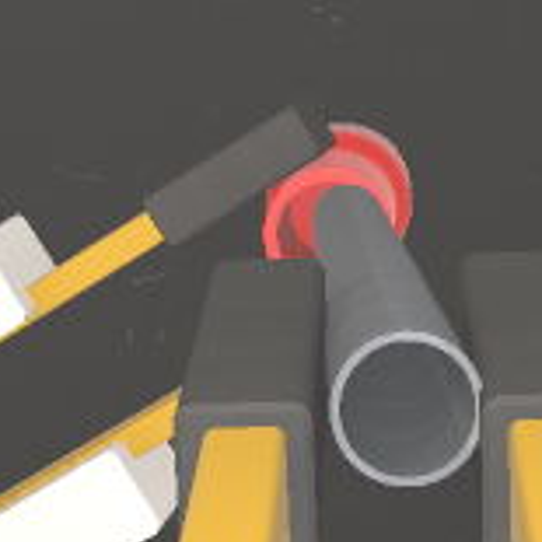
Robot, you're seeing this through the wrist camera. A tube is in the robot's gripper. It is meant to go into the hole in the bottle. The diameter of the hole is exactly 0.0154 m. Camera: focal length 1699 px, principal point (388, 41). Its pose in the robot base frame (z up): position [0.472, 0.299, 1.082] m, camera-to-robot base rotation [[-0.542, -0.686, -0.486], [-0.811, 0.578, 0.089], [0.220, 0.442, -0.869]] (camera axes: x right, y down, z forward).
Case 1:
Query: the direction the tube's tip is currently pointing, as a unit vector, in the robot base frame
[-0.46, 0.14, -0.88]
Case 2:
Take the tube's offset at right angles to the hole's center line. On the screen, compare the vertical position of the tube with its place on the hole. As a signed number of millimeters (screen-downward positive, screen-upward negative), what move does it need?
+2.3 mm
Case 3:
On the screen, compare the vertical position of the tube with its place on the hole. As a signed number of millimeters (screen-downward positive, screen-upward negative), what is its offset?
-2.3 mm
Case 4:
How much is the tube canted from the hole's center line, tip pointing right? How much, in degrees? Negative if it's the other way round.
-4
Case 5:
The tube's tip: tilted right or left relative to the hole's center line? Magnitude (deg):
left, 4 deg
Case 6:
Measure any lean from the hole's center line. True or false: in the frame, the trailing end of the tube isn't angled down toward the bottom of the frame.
True
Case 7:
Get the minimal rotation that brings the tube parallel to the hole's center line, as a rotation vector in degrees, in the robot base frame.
[-3, 1, 2]
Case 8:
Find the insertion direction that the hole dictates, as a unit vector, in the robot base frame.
[-0.48, 0.07, -0.88]
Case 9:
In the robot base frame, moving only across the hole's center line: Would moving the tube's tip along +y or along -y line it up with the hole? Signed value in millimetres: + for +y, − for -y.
3.6
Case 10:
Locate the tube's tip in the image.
(348, 219)
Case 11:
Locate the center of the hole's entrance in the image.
(329, 234)
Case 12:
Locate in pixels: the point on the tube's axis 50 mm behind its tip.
(360, 259)
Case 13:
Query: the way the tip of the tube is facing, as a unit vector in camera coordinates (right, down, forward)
[-0.05, 0.01, 1.00]
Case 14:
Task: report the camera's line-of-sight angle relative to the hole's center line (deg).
8 deg
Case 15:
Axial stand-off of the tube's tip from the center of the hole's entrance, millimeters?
Unclear from nearly end-on: about 0 to 7 mm. A look from the side would help.
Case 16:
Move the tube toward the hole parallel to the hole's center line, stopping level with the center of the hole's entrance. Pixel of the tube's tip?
(348, 218)
